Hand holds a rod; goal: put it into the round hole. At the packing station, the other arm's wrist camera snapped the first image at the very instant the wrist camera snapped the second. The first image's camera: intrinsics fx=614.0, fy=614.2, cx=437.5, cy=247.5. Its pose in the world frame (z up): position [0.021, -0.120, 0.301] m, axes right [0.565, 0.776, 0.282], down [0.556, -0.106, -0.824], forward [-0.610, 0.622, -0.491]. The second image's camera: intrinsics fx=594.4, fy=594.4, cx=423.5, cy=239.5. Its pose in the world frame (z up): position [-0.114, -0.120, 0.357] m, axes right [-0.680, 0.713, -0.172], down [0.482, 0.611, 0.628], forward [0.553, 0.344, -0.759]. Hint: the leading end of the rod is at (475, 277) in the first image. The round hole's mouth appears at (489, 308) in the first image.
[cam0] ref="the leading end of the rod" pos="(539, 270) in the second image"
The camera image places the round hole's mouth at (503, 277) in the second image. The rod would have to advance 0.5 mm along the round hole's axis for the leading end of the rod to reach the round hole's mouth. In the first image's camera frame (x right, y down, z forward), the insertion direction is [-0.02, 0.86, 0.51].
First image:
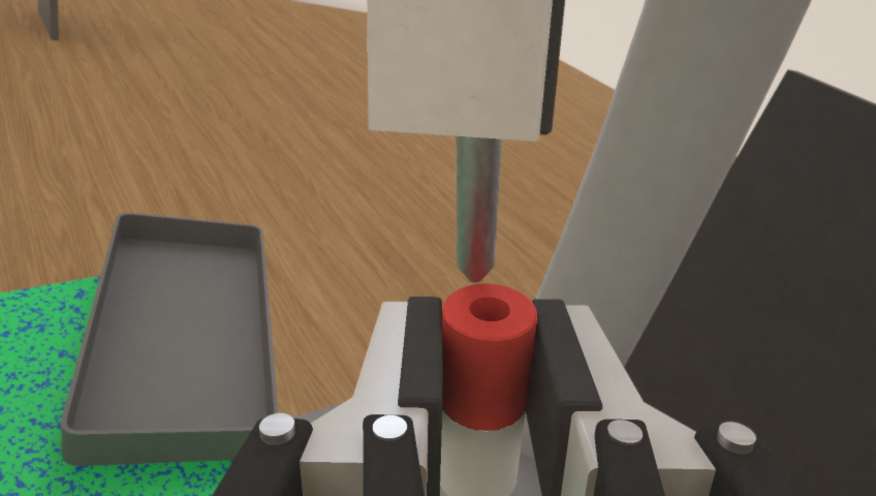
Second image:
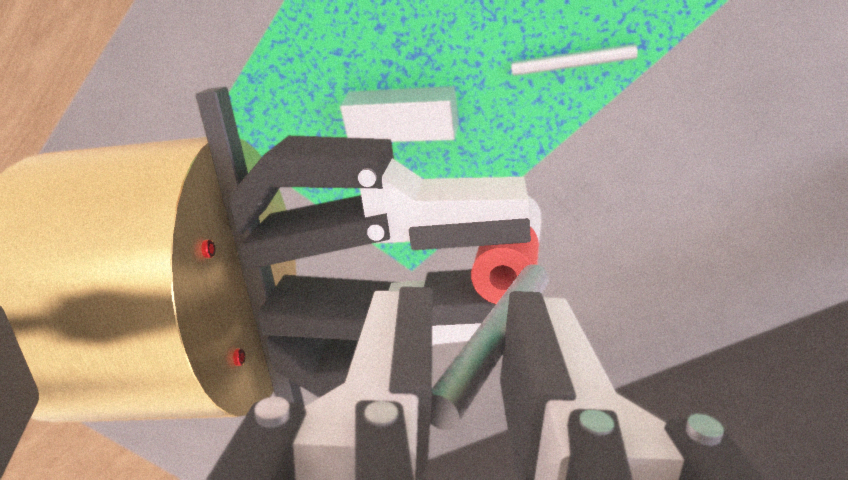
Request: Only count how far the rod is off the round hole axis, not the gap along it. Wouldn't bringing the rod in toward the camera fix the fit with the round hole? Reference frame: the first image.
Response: Yes

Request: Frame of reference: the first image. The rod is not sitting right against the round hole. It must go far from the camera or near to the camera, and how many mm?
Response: Near to the camera, by 9.4 mm.

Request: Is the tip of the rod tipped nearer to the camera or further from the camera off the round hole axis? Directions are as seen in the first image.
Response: further

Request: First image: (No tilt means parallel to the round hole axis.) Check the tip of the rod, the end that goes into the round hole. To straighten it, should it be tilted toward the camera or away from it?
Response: Toward the camera

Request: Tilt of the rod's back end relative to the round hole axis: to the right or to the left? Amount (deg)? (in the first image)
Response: left, 1°
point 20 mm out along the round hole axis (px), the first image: (497, 210)
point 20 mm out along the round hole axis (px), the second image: (495, 316)
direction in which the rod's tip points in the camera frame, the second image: [0.44, -0.36, 0.82]
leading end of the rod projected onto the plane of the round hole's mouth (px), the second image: (539, 269)
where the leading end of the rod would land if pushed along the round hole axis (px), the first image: (475, 279)
